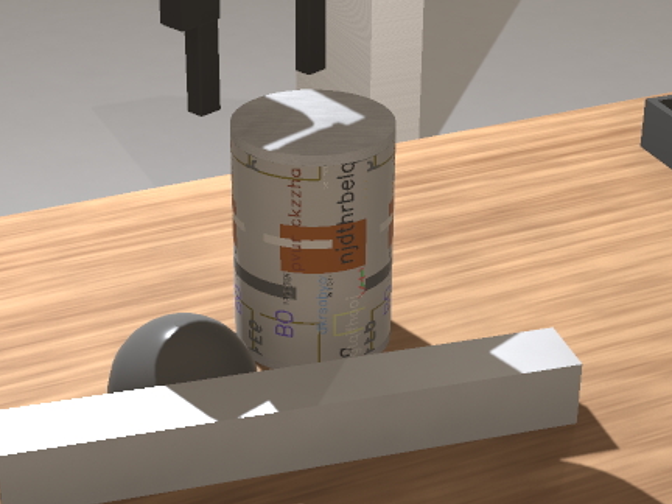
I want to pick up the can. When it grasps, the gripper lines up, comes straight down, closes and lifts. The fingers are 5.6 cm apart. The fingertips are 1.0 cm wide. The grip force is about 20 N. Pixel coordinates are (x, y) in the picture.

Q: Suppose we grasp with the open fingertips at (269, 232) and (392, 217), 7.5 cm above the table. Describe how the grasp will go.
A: It slips out as the fingers close.
